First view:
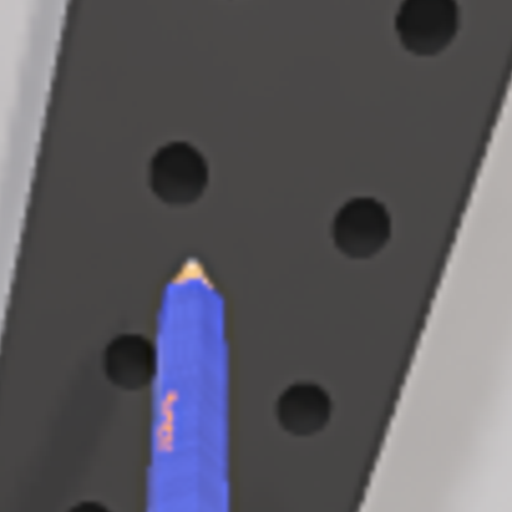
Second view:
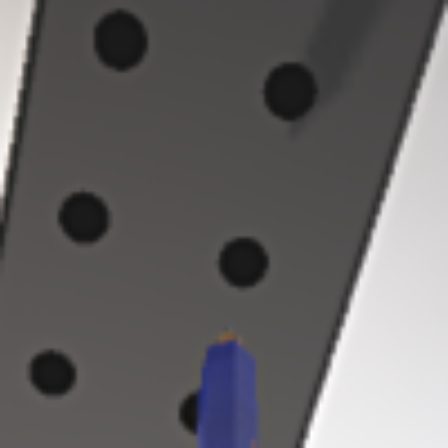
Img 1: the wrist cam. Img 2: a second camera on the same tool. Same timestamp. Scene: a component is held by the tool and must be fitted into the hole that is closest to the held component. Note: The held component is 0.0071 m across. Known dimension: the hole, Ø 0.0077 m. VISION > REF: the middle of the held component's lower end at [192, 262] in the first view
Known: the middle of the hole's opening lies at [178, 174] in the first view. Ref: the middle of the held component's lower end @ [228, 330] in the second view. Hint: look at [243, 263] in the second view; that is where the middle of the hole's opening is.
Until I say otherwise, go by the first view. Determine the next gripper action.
Tilt the component's back end 3° toward the top of the picture, pivoting on its leading end. Shift the component 2.0 mm to the left and 1.5 mm toward the top of the picture. Then push it straight in.
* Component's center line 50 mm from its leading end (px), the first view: [188, 451]
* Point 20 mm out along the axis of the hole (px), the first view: [176, 218]
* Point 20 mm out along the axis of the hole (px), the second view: [243, 308]
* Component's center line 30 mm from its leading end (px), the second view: [227, 409]
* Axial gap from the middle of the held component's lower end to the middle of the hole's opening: 32.5 mm
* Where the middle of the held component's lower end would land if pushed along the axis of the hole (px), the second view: [230, 253]
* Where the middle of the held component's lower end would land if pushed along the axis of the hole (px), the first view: [193, 186]
